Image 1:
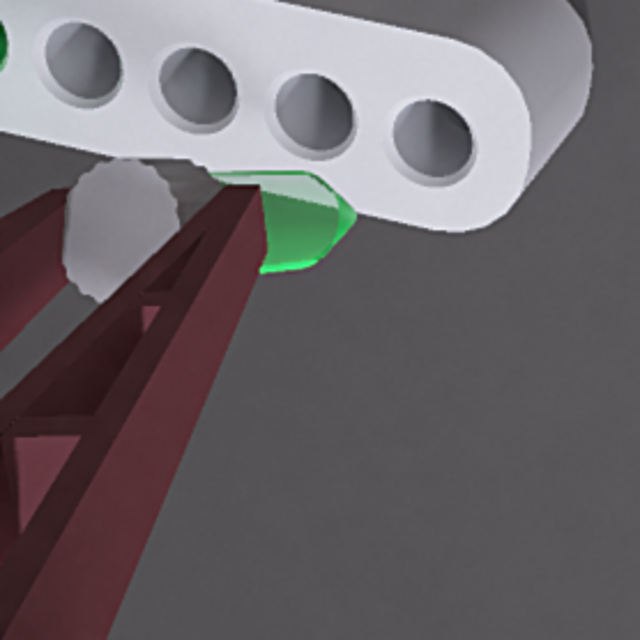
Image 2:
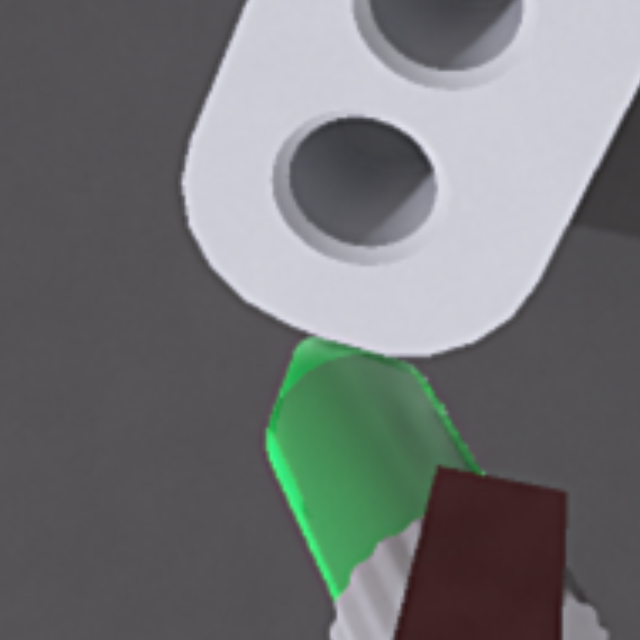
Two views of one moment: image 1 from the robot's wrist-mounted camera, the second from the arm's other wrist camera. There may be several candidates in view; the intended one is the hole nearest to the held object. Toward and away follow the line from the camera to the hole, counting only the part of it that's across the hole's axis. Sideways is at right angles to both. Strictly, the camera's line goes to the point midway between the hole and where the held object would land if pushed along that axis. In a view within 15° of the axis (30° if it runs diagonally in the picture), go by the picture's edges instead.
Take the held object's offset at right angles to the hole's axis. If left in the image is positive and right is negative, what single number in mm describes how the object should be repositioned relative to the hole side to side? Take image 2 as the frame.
+0.9 mm

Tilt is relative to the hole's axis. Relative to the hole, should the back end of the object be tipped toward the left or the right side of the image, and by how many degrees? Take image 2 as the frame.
Toward the left side, 23 degrees
